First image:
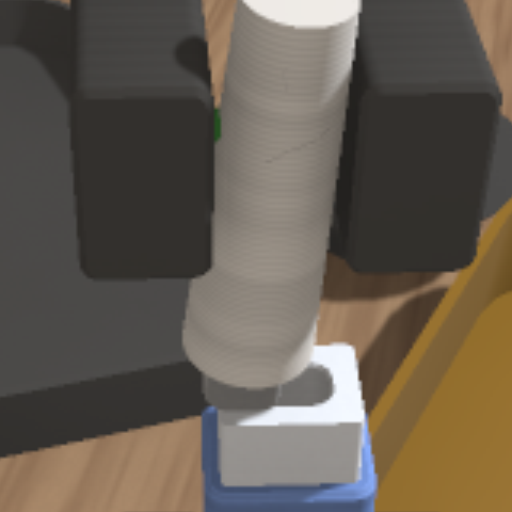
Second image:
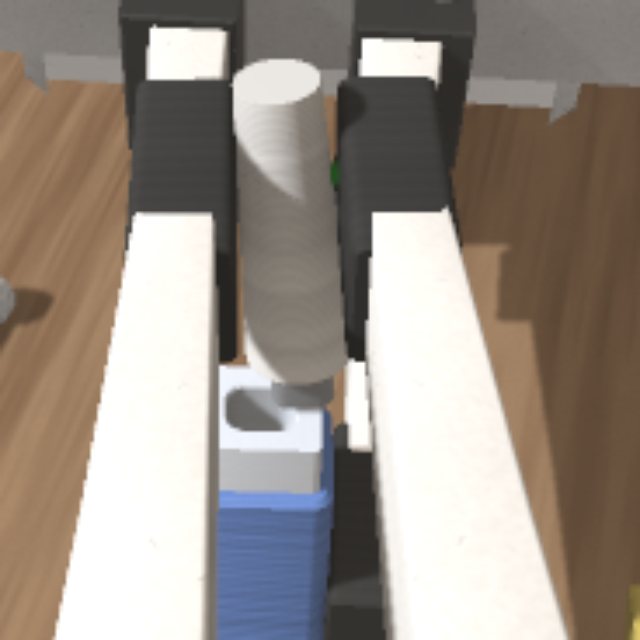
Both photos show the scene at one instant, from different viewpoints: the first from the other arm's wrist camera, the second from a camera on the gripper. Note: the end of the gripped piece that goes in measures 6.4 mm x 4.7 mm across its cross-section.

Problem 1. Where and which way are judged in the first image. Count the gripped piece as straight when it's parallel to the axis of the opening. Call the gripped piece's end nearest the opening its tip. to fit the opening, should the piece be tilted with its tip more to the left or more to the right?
right
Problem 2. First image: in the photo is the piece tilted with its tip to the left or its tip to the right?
left
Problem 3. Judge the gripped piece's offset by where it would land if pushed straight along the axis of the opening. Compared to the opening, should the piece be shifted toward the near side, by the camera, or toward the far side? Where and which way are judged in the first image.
Toward the far side, 2 mm.
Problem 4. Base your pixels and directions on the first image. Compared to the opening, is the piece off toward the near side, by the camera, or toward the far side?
Toward the near side, 2 mm.
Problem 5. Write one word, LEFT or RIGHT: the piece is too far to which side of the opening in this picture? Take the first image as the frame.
LEFT
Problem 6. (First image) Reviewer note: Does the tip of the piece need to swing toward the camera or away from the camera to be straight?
The tip needs to swing 7.2° toward the camera.
